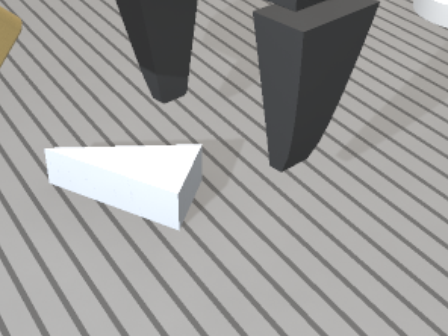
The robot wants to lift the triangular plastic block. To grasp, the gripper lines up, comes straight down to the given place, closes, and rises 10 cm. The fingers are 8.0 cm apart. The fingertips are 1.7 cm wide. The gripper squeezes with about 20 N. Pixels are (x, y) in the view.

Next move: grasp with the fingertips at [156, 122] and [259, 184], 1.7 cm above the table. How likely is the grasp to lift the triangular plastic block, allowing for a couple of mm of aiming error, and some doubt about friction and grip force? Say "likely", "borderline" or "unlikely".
borderline
